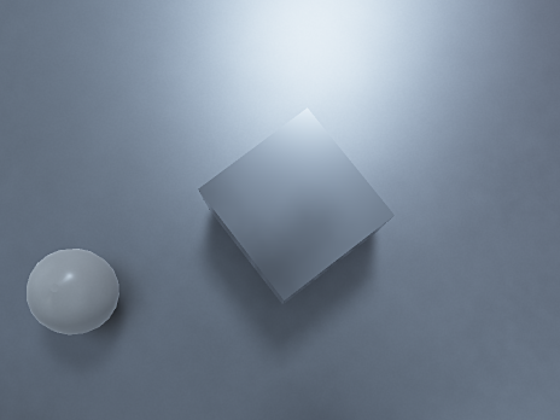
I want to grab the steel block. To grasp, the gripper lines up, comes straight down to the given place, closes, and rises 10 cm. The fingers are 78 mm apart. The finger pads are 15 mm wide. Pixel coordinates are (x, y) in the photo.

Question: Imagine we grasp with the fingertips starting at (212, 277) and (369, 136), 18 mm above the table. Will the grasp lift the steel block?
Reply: Yes.
